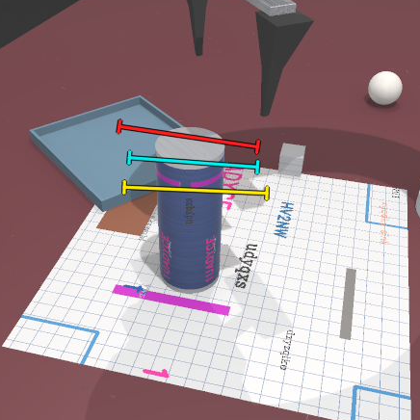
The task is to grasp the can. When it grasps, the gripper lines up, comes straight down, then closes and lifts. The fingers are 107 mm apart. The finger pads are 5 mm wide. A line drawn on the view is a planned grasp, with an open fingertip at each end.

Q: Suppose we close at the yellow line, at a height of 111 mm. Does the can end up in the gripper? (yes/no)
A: no
